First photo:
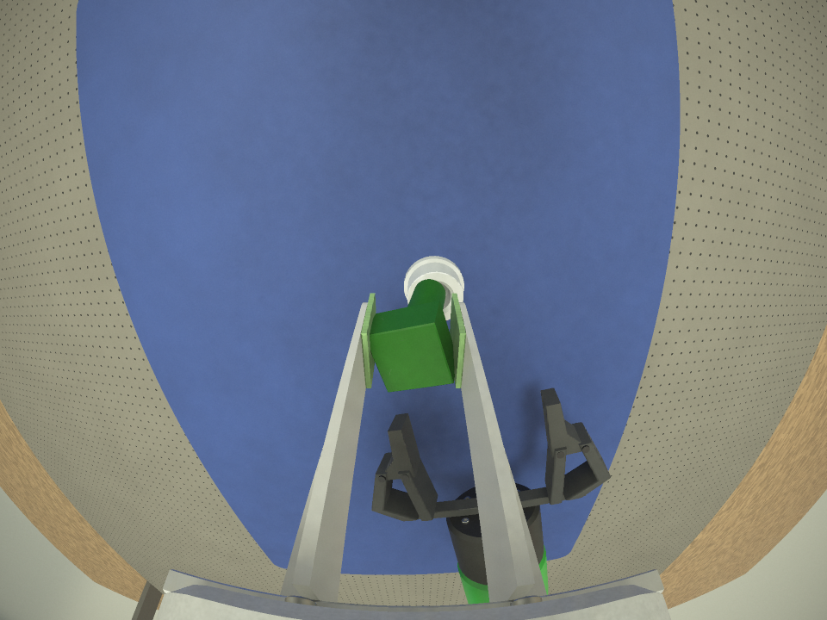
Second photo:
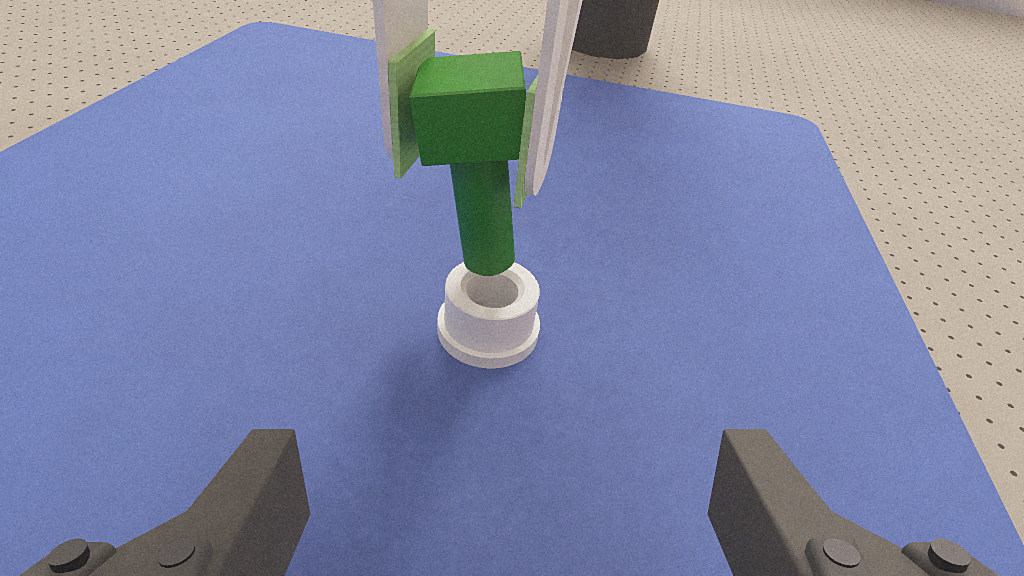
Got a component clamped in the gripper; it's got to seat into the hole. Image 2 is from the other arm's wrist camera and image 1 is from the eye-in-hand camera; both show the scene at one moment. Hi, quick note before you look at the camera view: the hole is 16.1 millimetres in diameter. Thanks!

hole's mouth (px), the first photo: (435,298)
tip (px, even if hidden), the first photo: (430,292)
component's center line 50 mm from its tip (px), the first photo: (413,348)
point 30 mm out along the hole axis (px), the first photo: (439,327)
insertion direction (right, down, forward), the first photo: [0.00, -0.45, 0.89]
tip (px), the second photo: (489,264)
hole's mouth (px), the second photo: (492,285)
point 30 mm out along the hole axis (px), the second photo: (502,201)
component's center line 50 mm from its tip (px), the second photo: (472,104)
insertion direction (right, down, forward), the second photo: [-0.10, 0.75, 0.66]
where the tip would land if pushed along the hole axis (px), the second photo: (489,273)
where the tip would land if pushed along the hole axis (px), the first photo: (430,289)

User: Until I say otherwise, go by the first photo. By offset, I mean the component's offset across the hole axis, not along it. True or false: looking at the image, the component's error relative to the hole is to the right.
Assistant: False

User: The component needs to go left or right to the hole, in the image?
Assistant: Right

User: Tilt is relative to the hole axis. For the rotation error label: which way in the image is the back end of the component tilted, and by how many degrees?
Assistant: Left, 9.7°

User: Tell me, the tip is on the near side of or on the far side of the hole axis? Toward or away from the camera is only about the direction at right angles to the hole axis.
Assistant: near side

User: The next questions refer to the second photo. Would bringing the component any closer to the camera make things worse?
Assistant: No
